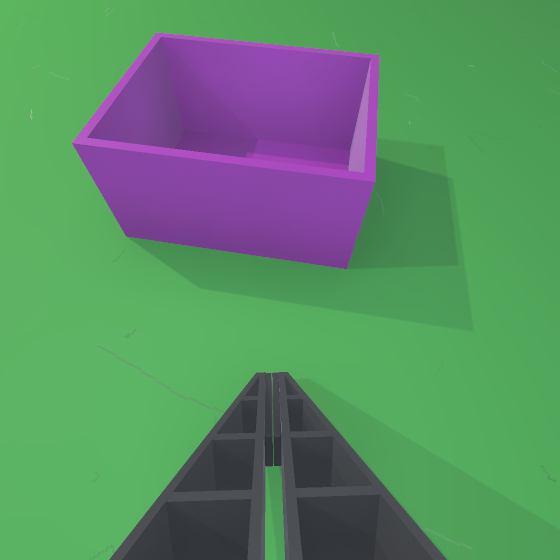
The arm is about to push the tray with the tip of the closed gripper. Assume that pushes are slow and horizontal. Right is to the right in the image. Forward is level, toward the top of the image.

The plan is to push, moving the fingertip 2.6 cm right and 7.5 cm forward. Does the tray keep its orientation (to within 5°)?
No.

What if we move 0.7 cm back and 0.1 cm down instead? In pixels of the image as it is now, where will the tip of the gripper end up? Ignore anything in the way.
[270, 406]

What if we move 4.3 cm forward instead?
[273, 287]

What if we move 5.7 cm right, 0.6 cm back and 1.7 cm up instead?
[444, 391]

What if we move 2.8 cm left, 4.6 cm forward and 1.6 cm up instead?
[205, 259]
